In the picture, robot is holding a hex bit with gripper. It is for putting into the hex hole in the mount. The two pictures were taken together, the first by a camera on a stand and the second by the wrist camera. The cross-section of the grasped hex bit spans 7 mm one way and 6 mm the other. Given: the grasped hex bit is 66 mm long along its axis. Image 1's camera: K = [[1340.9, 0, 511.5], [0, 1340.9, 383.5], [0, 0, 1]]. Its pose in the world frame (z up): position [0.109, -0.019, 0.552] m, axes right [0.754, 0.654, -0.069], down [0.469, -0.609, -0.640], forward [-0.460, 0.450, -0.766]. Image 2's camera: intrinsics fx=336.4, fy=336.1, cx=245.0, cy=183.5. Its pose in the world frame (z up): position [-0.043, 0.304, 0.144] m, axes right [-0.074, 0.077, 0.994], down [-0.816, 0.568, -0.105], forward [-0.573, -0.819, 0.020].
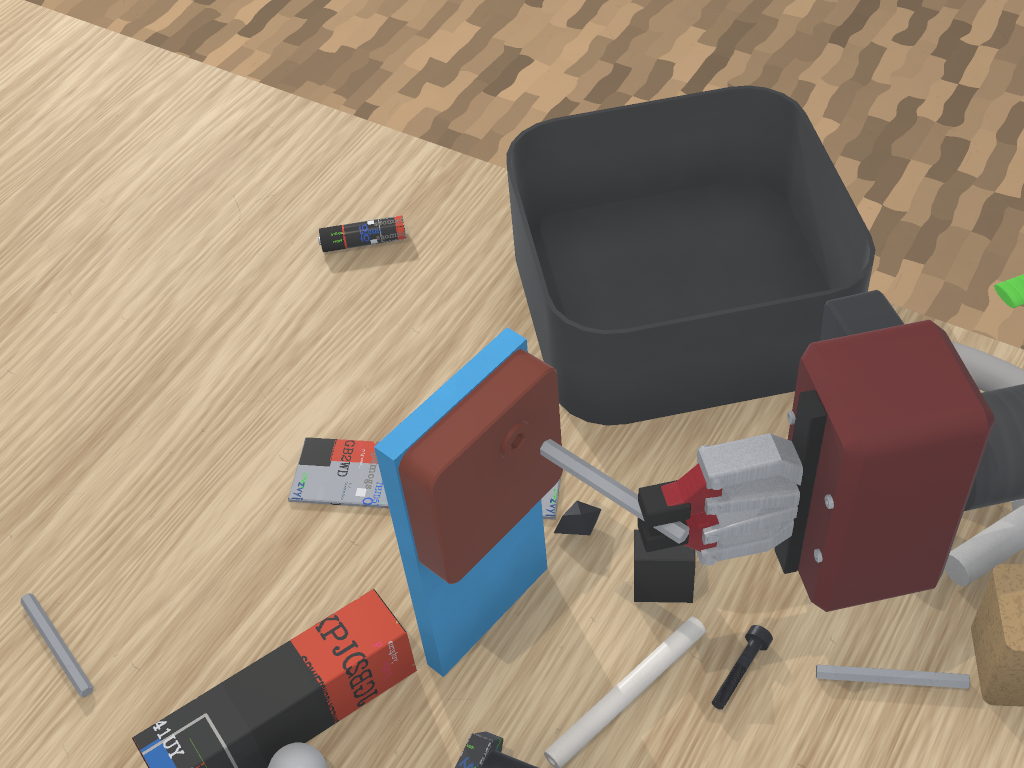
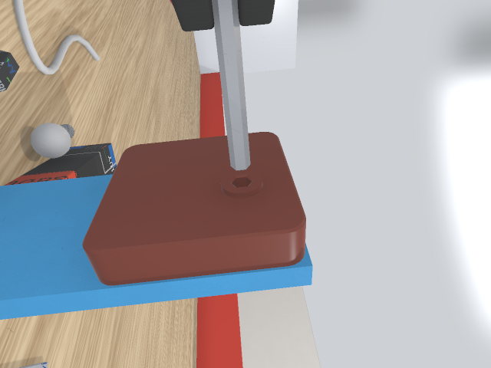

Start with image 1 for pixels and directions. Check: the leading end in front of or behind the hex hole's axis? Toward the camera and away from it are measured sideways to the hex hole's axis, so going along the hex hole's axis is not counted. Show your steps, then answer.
Image 1: leading end at x=544, y=446, hex hole at x=518, y=441
Image 2: leading end at x=240, y=166, hex hole at x=241, y=180
Let g be the gap along the axis, d the offset away from image 1's camera, and s the offset downward in image 1
s ≈ -4.1 mm
In image 1 it looks 9.2 mm out along the axis: 0.9 g + 0.44 d = 9.2
In image 2 it looks 0.2 mm across the axis (right is positive): -0.87 d - 0.49 s = 0.2
Solving: g = 9.2 mm, d = 2.1 mm
So: Behind

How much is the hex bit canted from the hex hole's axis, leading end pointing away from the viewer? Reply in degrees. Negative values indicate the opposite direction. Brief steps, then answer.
If it were straight, the hex bit would be seen about 65° from end-on
It's seen about 65° from end-on
Its rear end leans 65 - 65 = 0°
So: 0
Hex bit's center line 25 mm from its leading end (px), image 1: x=596, y=479
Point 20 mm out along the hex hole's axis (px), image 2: x=236, y=133
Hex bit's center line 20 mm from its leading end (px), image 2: x=235, y=113
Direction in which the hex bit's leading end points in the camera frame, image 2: [0.07, 0.82, 0.57]
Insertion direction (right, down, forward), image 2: [0.07, 0.82, 0.57]
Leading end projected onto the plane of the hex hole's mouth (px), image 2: x=242, y=187
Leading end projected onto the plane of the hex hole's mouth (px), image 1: x=526, y=434

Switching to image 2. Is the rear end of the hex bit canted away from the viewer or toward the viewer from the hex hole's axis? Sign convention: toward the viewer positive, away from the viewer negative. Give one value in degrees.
0
